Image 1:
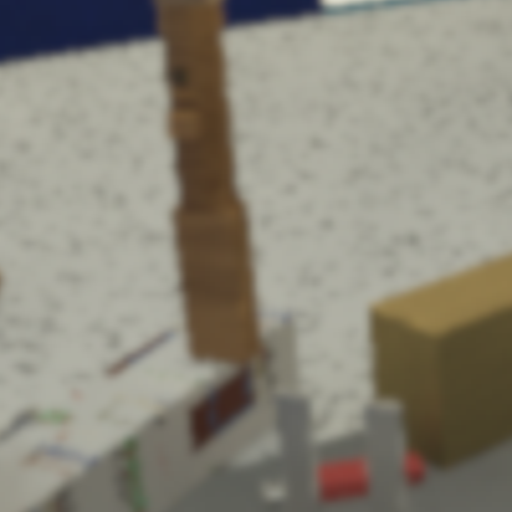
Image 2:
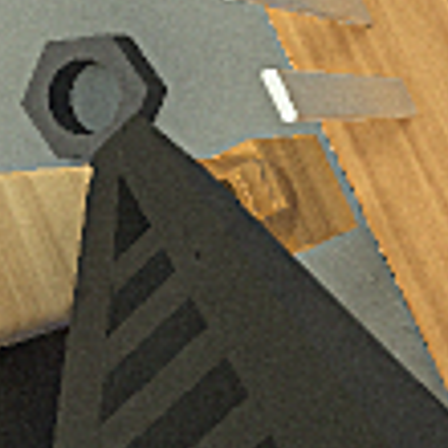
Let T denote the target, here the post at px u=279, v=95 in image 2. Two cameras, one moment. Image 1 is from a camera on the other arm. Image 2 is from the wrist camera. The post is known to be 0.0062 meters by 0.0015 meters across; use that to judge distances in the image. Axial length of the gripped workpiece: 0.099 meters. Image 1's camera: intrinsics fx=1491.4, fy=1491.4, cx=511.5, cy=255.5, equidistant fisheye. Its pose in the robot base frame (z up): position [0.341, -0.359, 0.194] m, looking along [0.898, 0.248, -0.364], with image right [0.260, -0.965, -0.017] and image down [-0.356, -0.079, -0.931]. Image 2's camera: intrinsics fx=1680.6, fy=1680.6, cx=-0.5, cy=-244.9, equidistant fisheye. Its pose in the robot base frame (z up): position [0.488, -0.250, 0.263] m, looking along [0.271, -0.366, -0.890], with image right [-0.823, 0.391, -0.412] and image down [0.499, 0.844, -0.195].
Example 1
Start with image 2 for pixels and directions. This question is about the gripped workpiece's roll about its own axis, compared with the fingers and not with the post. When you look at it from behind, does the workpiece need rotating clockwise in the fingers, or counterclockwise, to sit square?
counterclockwise
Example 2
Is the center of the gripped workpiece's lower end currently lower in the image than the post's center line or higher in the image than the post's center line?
Lower
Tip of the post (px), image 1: [292, 393]
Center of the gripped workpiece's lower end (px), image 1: [226, 355]
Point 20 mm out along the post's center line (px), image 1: [282, 272]
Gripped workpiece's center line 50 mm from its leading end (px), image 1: [193, 40]
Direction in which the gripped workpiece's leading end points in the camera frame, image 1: [0.03, 0.93, 0.37]
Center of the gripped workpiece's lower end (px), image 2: [311, 191]
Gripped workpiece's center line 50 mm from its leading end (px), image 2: [156, 227]
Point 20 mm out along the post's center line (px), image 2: [224, 94]
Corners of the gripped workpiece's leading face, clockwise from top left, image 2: [265, 157], [315, 132], [359, 225], [308, 250]
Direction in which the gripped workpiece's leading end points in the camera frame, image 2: [0.40, 0.19, 0.90]
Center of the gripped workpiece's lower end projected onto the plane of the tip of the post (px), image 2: [323, 188]
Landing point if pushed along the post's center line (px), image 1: [229, 385]
